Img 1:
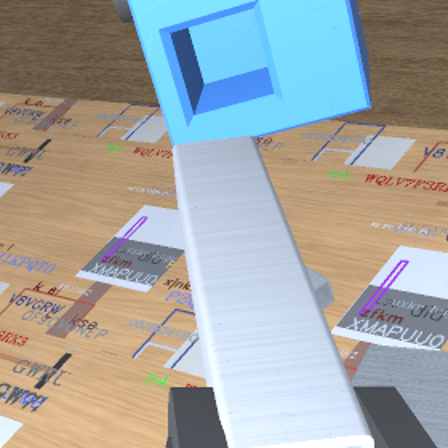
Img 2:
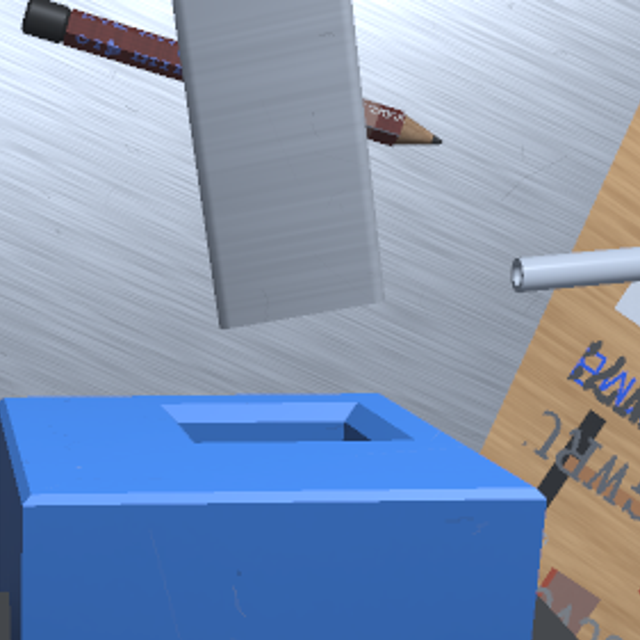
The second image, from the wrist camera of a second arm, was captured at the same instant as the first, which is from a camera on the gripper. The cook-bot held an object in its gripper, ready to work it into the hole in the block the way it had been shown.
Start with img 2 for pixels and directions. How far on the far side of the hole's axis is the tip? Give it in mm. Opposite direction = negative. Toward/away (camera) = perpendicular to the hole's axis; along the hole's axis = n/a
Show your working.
Img 2: tip at [299, 303], hole at [280, 421]
Img 1: tip at [216, 180], hole at [221, 66]
Let g be the gap along the axis, d the offset away from img 2's camera, and s the offset to the right in img 2
s ≈ 1.1 mm
In img 2 it looks 11.1 mm out along the axis: 0.98 g + 0.18 d = 11.1
In img 1 it looks 19.0 mm out along the axis: 0.3 g + 0.9 d + 0.33 s = 19.0
Solving: g = 8.0 mm, d = 18.0 mm
Final answer: 18.0

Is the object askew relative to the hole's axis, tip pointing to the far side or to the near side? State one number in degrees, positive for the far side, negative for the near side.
3

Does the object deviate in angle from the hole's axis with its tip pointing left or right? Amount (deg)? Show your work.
Tip at [299, 303]
20 mm back along its center line: [271, 84]
If it were straight, that would be at [312, 79]
The difference has a component of 41.0 px left
At about 11.14 px/mm, that's 41.0 / 11.14 = 3.7 mm
Its rear end leans asin(3.7 / 20) = 11° that way, so its tip points right
Final answer: 11° right

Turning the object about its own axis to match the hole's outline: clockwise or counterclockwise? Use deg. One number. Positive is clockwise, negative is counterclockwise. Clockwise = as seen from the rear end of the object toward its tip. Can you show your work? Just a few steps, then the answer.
Across its tip, its midline runs from [220, 317] to [379, 289]
Matched to the hole, that would run from [222, 319] to [377, 287]
So it's rolled about 11° clockwise
Final answer: -11
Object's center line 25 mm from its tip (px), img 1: [229, 230]
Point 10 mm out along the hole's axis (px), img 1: [216, 83]
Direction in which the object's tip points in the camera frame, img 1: [-0.03, -0.54, 0.84]
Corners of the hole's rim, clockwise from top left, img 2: [178, 406], [345, 404], [392, 436], [207, 439]
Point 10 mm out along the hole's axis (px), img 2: [286, 302]
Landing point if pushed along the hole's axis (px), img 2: [294, 388]
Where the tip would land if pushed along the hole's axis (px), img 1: [220, 164]
